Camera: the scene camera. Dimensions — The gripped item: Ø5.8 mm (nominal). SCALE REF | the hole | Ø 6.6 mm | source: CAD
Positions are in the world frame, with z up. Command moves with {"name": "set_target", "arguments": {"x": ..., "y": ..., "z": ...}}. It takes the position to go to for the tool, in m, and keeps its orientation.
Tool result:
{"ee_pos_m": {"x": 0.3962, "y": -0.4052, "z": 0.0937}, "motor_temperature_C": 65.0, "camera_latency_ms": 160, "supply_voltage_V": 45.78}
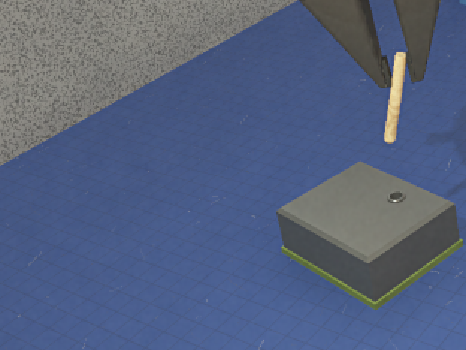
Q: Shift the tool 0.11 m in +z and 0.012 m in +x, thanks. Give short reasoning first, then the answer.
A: Now at {"x": 0.3962, "y": -0.4052, "z": 0.0937}
Move by {"x": 0.0120, "y": 0.0000, "z": 0.1100}
x: 0.3962 + 0.0120 = 0.4082
y: -0.4052 + 0.0000 = -0.4052
z: 0.0937 + 0.1100 = 0.2037
Final answer: {"name": "set_target", "arguments": {"x": 0.4082, "y": -0.4052, "z": 0.2037}}
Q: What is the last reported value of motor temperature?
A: 65.0 C
